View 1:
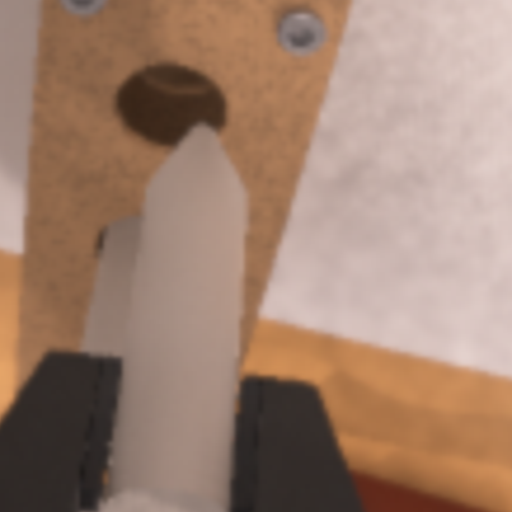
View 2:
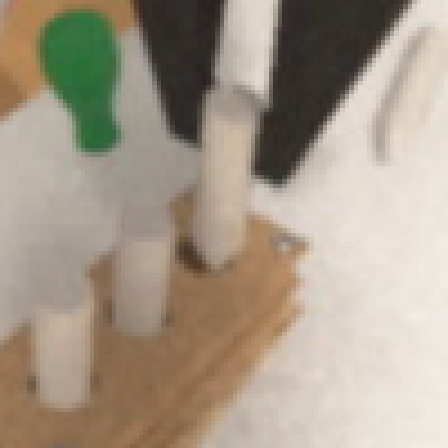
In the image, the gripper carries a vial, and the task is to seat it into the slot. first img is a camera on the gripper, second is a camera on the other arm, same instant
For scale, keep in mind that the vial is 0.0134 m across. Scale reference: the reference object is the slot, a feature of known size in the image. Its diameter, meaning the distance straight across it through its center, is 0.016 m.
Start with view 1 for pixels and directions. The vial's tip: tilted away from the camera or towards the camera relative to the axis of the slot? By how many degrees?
towards, 5 degrees
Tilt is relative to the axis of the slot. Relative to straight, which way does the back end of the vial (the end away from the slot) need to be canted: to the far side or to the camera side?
Camera side
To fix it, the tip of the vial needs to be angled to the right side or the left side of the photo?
It needs to be angled to the right side.
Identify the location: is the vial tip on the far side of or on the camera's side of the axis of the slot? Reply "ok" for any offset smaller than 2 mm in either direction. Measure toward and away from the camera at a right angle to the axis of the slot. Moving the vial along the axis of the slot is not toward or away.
far side
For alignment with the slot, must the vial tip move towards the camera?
yes
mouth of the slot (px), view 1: [171, 110]
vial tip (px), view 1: [202, 133]
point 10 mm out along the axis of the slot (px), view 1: [162, 157]
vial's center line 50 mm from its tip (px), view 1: [172, 451]
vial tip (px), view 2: [214, 266]
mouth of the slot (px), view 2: [205, 252]
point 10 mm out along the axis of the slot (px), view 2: [209, 225]
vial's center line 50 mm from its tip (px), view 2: [232, 129]
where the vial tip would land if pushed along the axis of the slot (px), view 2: [213, 267]
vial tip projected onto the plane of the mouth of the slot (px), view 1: [203, 132]
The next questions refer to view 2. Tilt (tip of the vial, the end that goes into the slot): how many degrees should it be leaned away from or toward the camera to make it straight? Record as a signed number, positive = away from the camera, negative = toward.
-6°
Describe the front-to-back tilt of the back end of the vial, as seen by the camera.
Leaning toward the camera
